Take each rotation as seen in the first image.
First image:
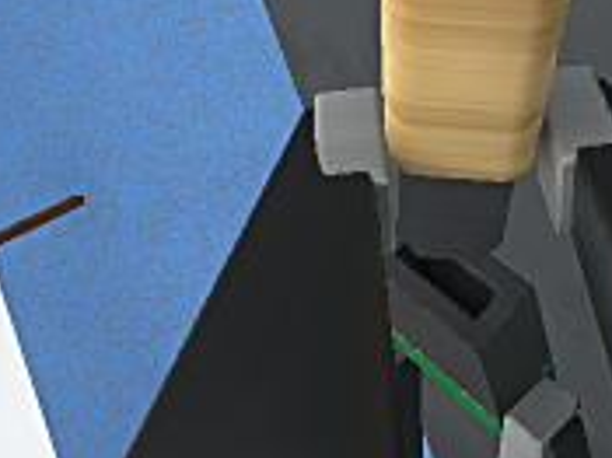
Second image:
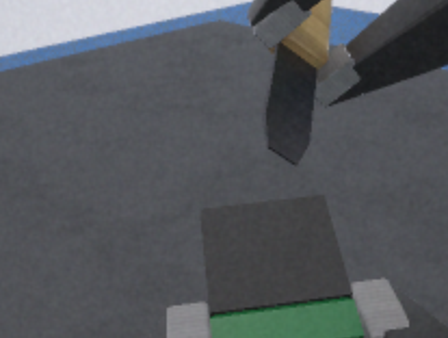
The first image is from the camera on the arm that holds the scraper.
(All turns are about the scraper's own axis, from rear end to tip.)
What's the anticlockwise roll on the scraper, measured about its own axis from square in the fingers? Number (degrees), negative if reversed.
-11
